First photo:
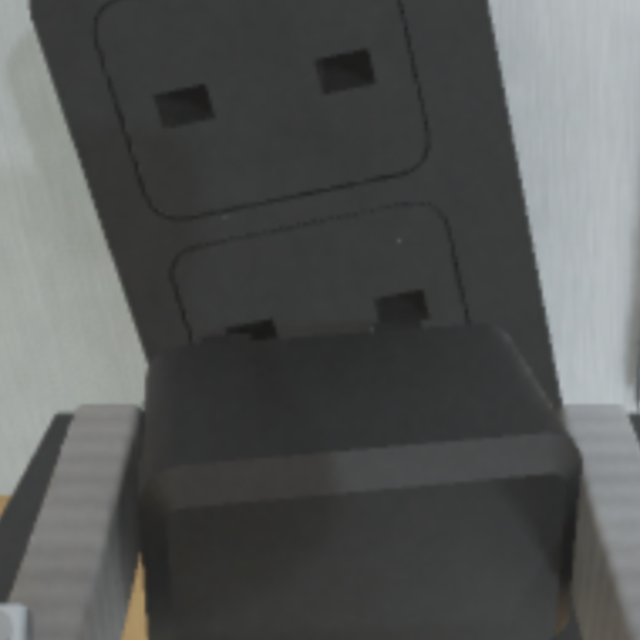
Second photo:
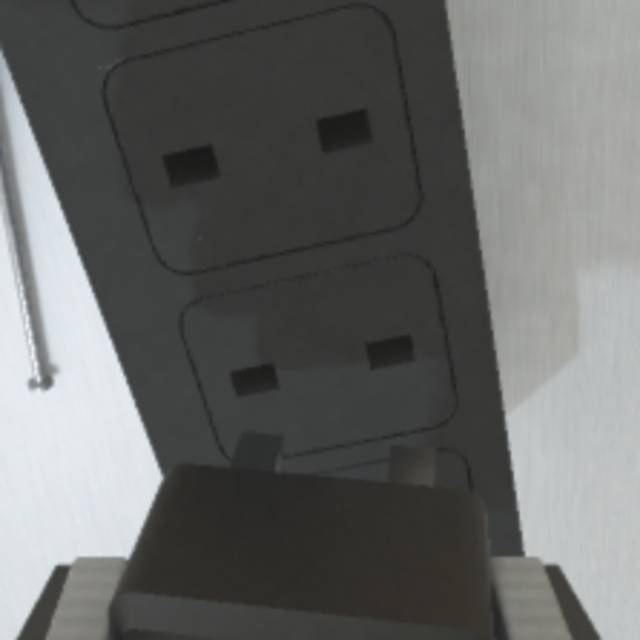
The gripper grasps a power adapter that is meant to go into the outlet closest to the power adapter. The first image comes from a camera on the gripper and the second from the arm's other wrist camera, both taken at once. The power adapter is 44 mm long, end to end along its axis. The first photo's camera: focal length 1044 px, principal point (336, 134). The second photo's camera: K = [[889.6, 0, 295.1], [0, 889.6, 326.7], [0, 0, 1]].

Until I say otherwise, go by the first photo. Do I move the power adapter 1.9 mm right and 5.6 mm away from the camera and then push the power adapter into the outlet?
No. Swing the power adapter's tail end 9.0° left and 3.0° away from the camera, pivoting on its tip. Roll it 13.0° counterclockwise, as seen from its tail end. Then make that move, and slide it straight in.
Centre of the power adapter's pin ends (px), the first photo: (311, 340)
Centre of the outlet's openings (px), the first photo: (326, 323)
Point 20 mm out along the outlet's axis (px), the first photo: (322, 405)
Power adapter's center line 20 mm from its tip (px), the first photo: (333, 427)
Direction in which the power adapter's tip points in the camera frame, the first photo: [-0.14, -0.30, 0.94]
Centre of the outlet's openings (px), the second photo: (322, 366)
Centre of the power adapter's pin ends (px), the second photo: (336, 448)
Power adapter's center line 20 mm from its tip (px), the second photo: (320, 544)
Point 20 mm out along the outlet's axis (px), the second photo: (328, 440)
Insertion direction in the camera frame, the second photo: [-0.02, -0.47, 0.88]
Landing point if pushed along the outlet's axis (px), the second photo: (331, 396)
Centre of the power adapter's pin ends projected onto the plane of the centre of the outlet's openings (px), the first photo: (315, 288)
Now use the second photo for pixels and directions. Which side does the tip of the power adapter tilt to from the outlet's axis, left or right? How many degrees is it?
9.4° right
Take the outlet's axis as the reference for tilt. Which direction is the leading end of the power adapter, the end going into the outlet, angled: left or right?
right
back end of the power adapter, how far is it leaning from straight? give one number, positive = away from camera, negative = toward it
+1.6°
